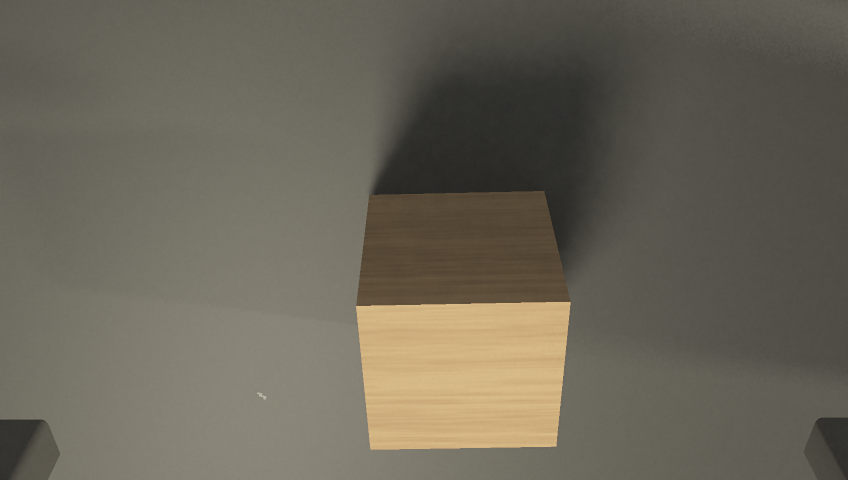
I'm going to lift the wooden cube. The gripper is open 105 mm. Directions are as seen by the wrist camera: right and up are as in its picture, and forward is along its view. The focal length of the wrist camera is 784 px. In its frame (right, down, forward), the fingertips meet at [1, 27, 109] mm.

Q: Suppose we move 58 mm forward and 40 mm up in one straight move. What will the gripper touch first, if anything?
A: The table
